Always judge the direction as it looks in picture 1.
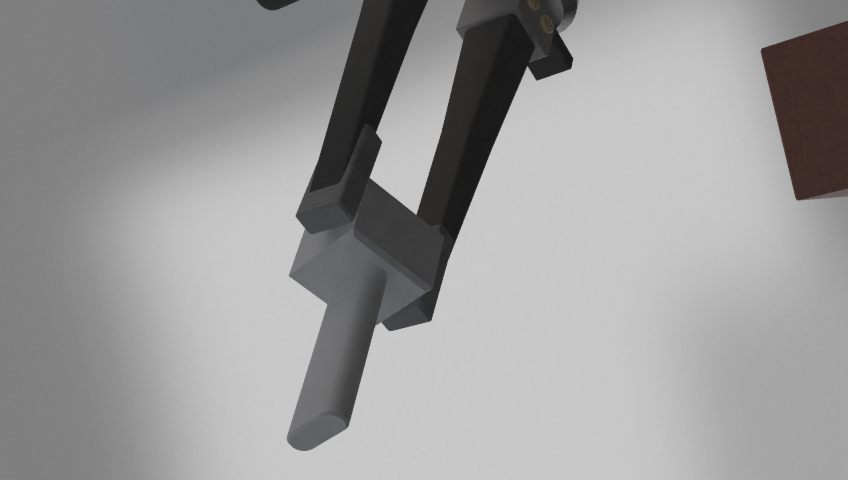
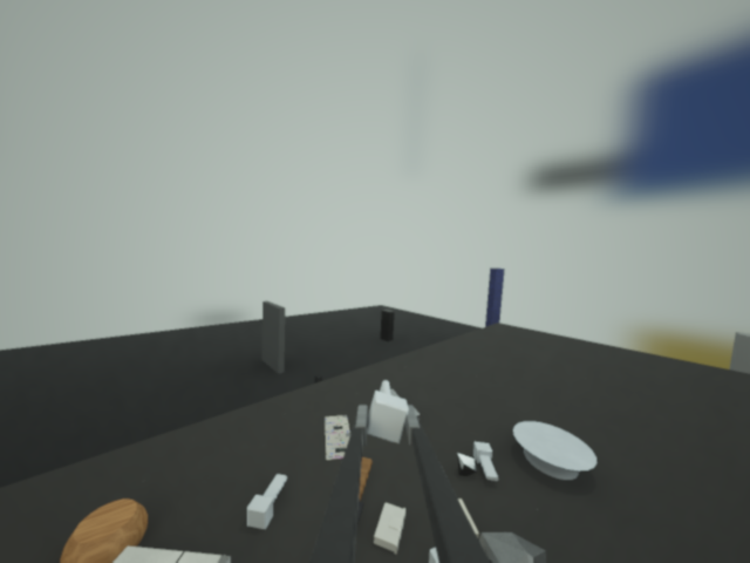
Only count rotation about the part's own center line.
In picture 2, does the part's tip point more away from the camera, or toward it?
Away
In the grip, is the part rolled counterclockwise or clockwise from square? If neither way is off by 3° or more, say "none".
Counterclockwise
